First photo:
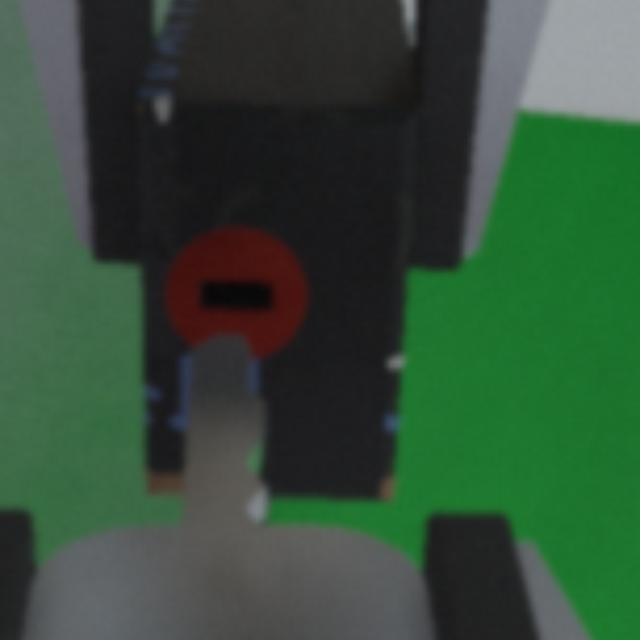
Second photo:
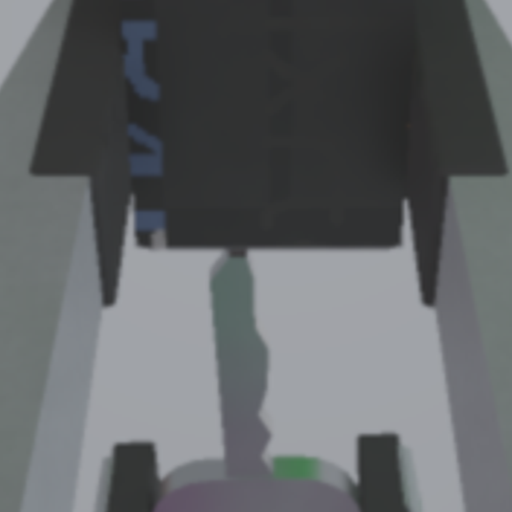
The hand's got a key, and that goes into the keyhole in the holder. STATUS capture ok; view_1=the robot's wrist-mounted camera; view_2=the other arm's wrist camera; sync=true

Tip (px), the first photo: (230, 347)
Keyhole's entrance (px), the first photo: (236, 295)
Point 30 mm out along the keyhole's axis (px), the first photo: (216, 456)
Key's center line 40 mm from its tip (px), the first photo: (228, 625)
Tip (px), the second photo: (237, 250)
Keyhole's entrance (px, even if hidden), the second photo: (236, 161)
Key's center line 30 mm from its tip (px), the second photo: (253, 463)
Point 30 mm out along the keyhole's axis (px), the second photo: (239, 394)
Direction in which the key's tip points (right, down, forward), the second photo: [-0.05, -0.90, -0.44]
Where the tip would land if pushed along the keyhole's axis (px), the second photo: (236, 161)
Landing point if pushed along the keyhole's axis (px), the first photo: (236, 296)
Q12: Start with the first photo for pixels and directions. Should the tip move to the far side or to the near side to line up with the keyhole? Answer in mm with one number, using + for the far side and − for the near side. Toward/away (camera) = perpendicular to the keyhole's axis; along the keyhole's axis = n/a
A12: 0.0
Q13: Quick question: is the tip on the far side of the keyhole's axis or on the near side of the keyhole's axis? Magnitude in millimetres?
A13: 0.0 mm
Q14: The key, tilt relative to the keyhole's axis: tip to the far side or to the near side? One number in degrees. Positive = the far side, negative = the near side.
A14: -1
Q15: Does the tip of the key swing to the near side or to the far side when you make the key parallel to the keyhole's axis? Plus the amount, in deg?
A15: Far side, 1°
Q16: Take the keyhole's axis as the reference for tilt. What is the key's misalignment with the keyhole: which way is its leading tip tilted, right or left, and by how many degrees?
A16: Left, 3 degrees
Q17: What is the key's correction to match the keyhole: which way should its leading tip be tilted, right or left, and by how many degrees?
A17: Right, 3 degrees
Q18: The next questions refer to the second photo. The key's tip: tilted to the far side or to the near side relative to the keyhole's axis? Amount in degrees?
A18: Near side, 1°
